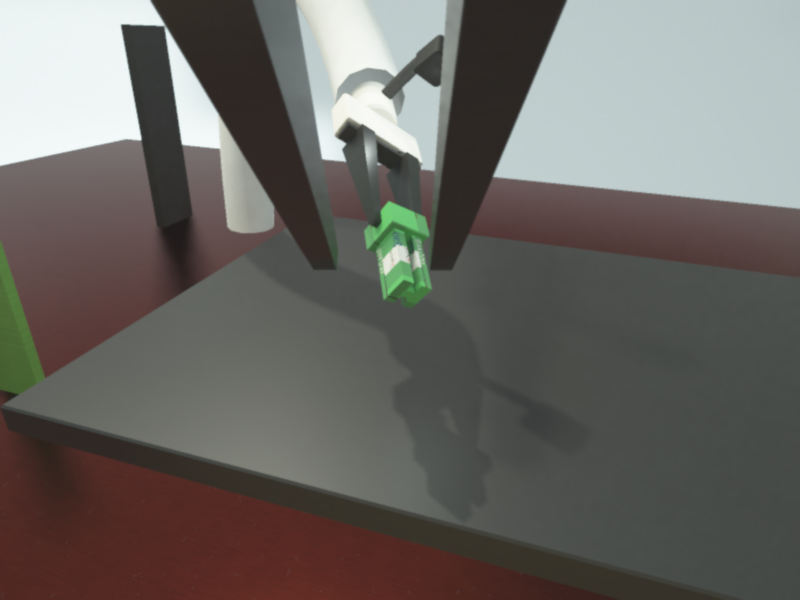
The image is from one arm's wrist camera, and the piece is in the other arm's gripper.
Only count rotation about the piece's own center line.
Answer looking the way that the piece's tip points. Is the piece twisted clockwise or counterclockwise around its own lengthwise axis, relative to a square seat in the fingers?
clockwise
